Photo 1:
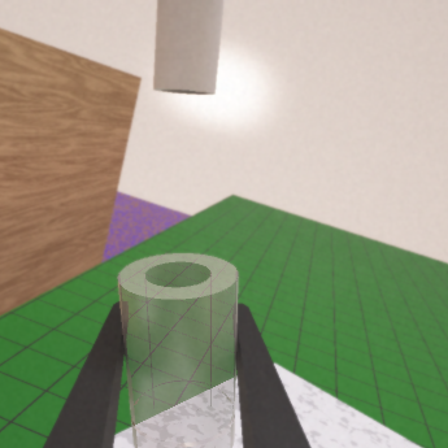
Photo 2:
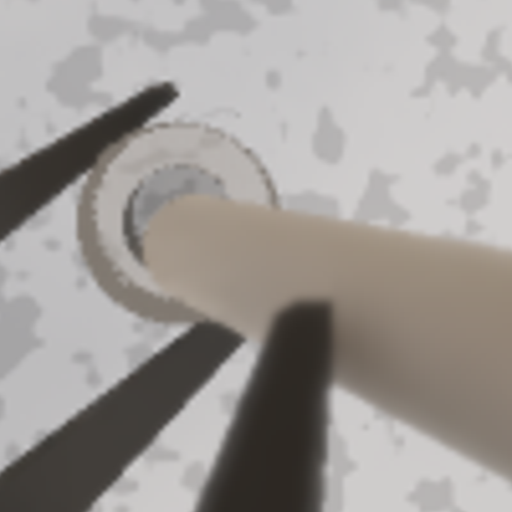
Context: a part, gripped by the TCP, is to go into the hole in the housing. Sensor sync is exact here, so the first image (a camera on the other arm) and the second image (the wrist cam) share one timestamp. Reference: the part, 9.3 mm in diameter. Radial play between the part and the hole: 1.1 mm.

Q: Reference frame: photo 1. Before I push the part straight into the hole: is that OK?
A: Not yet. Tilt the part's tail end 6 degrees left and 7 degrees toward the camera, pivoting on its tip. Shift the part 1.9 mm left. Then push it straight in.
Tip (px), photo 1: [184, 92]
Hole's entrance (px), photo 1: [177, 273]
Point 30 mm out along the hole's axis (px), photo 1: [170, 80]
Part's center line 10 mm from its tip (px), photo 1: [189, 14]
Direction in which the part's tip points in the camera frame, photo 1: [-0.07, 0.94, 0.34]
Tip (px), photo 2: [196, 248]
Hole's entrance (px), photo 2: [179, 223]
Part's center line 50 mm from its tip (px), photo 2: [317, 290]
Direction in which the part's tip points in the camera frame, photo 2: [-0.28, -0.08, 0.96]
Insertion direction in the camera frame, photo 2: [-0.13, -0.08, 0.99]
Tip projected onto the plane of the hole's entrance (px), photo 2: [197, 233]
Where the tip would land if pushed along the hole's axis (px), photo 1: [189, 271]
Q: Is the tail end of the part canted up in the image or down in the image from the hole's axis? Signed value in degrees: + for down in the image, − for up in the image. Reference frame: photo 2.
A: 0
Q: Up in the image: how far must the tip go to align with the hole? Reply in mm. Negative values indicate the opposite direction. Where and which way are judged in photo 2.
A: +1.0
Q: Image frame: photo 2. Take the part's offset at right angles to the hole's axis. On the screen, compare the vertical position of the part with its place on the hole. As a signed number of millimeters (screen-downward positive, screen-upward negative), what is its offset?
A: +1.0 mm
